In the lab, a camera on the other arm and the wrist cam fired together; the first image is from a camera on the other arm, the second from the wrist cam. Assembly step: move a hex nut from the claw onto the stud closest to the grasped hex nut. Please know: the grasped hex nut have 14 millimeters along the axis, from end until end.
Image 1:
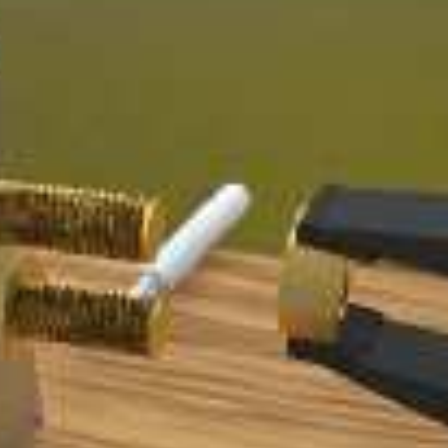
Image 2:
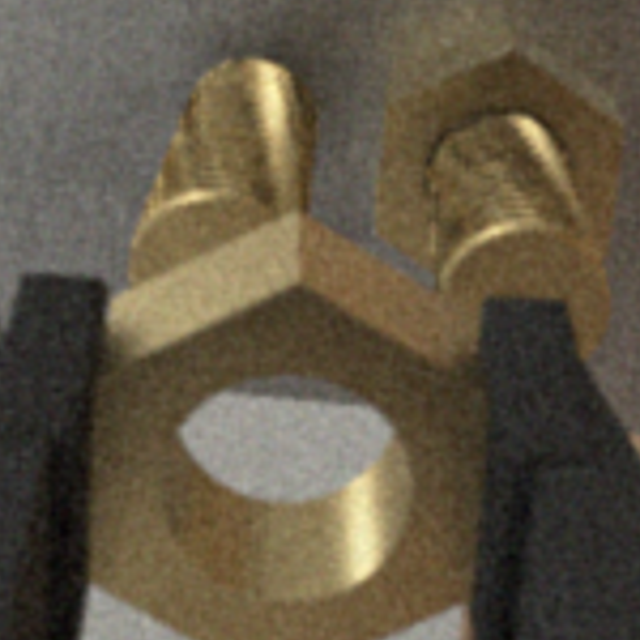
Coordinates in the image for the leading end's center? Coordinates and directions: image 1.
[289, 271]
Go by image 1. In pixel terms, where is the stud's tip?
[155, 232]
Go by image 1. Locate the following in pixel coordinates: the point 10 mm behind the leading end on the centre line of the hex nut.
[331, 278]
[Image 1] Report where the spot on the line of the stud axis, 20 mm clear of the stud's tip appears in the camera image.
[238, 242]
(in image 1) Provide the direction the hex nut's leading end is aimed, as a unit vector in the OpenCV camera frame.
[-0.95, -0.15, 0.27]
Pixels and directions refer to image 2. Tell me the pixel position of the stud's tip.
[213, 275]
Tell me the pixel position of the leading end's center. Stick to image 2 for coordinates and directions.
[286, 399]
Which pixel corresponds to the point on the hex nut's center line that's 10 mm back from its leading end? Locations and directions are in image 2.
[286, 465]
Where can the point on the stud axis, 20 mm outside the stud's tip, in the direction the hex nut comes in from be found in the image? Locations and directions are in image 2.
[190, 363]
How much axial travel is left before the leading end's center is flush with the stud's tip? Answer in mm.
31.5 mm
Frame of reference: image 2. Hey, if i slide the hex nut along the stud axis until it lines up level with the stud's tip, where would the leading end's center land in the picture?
[304, 252]
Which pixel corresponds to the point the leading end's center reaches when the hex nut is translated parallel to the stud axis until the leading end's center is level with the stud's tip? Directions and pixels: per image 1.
[160, 254]
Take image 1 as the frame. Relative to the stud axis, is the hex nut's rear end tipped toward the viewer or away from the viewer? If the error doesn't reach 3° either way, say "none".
none
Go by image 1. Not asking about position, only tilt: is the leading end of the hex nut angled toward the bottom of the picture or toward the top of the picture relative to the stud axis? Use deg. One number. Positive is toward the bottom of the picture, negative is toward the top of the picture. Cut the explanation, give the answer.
-3
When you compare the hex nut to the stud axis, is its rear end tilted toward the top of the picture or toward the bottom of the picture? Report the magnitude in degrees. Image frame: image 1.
Down, 3°
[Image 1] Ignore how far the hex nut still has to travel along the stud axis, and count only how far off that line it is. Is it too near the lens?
No
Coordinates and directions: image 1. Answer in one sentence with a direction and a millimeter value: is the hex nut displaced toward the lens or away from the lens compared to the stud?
It is displaced 6.8 mm away from the lens.
